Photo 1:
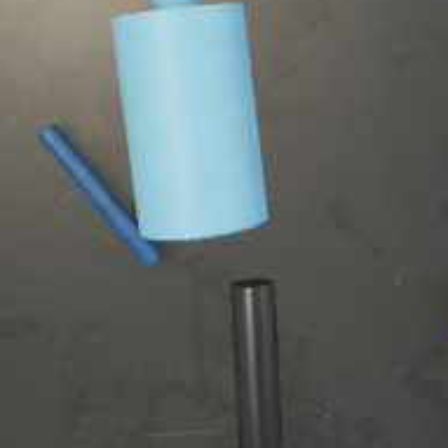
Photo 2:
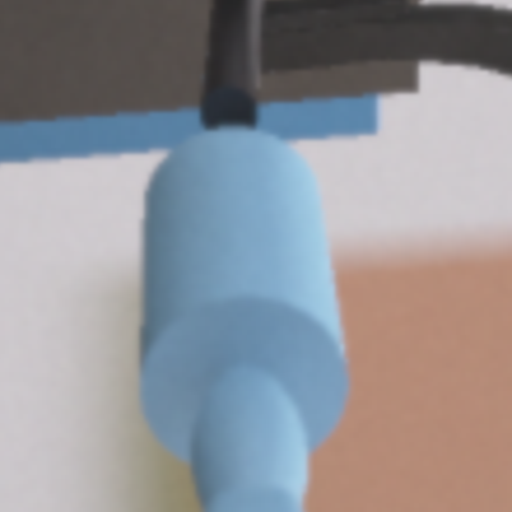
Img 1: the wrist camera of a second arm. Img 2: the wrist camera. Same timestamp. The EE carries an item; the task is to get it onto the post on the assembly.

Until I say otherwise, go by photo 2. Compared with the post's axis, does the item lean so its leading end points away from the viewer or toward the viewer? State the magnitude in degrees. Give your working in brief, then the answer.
If it were straight, the item would be seen about 27° from end-on
It's seen about 31° from end-on
Its back end leans 31 - 27 = 4° away from the viewer, so its leading end points toward the viewer
Final answer: toward, 4 degrees
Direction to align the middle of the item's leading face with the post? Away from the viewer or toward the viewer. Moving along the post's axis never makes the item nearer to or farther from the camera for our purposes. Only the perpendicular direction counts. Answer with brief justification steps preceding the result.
Photo 2: leading end at (232, 205), post at (229, 114)
Photo 1: leading end at (204, 226), post at (252, 282)
Let g be the gap along the axis, d the offset away from photo 2's camera, and s the offset to the right in photo 2
s ≈ 0.8 mm
In photo 2 it looks 7.5 mm out along the axis: 0.41 g + 0.91 d - 0.01 s = 7.5
In photo 1 it looks 6.7 mm out along the axis: 0.98 g + 0.03 d - 0.18 s = 6.7
Solving: g = 6.8 mm, d = 5.2 mm
Final answer: toward
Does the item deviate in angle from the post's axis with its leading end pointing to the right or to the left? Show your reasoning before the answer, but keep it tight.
Leading end at (232, 205)
30 mm back along its center line: (247, 435)
If it were straight, that would be at (219, 412)
The difference has a component of 29.4 px to the right
At about 14.68 px/mm, that's 29.4 / 14.68 = 2.0 mm
Its back end leans asin(2.0 / 30) = 4° that way, so its leading end points to the left
Final answer: left
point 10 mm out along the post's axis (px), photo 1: (248, 196)
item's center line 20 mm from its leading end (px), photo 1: (182, 53)
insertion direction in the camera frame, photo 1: [0.05, 1.00, 0.04]
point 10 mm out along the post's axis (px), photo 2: (225, 165)
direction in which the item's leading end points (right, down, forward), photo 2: [-0.06, -0.30, 0.95]
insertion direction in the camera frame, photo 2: [0.01, -0.24, 0.97]
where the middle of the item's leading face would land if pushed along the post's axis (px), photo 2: (234, 169)
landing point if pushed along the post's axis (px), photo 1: (207, 285)
